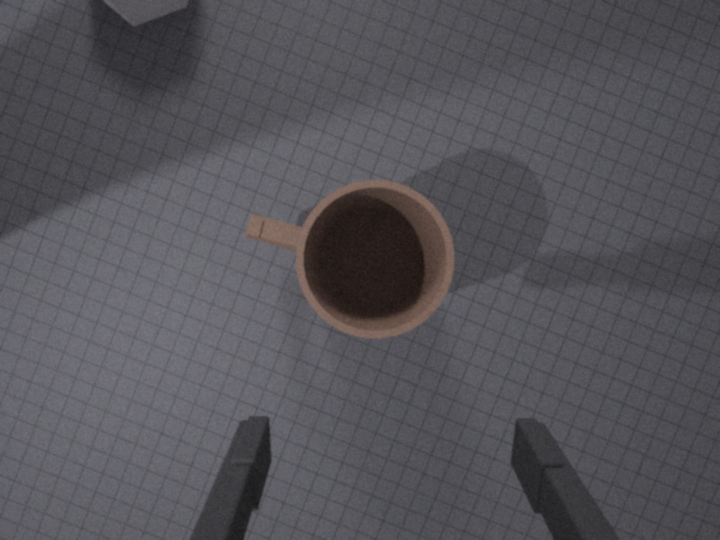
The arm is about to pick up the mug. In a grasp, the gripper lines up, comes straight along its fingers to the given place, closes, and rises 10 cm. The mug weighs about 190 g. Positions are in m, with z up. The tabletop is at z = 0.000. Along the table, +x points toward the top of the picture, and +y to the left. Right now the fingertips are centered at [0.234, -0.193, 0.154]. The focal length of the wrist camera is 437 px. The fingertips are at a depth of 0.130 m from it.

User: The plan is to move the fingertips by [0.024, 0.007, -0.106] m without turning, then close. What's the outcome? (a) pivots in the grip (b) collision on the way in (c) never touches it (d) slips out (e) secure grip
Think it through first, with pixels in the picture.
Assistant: Open fingertips: [296, 313] and [430, 314]
Their height above the table: 0.048 m
Way in: clear.
The fingers overlap it by 0.035 m from their tips.
They meet a corner or a slope.
That's too steep for friction to hold.
Answer: d

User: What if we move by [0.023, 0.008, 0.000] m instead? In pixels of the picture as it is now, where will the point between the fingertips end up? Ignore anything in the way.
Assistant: [364, 363]

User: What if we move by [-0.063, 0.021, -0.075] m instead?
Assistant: [335, 506]

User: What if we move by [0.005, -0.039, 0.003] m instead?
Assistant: [524, 426]

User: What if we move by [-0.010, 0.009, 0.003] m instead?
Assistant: [361, 477]

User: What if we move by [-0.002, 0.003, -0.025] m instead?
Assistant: [377, 417]

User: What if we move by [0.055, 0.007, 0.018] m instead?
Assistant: [370, 253]

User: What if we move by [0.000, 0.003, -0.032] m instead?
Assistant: [378, 404]
